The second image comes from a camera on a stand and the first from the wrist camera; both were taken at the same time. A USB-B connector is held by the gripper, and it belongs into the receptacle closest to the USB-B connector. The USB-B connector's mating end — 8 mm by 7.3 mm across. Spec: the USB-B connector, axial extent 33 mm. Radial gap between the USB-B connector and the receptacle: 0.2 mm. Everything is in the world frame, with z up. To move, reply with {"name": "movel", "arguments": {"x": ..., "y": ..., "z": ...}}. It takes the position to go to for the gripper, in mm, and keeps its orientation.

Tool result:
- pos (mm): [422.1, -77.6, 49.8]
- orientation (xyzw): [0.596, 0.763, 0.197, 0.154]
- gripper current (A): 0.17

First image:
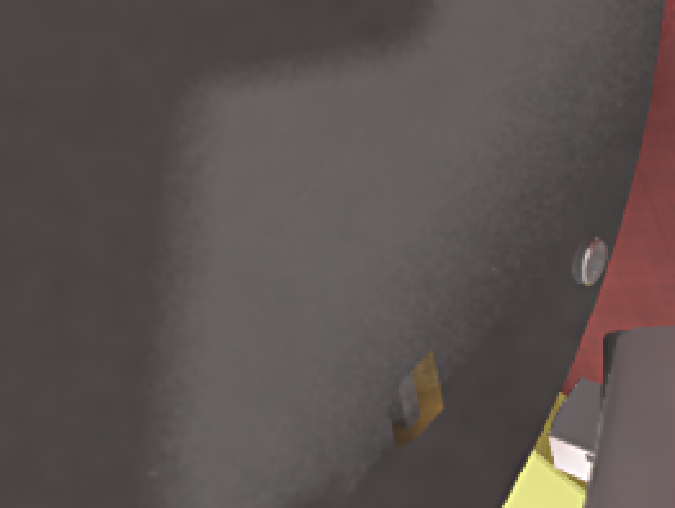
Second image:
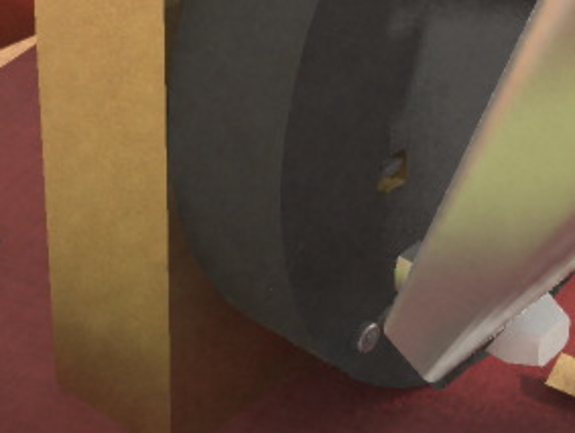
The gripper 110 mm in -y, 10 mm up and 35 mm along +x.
{"name": "movel", "arguments": {"x": 457.1, "y": -187.6, "z": 59.8}}
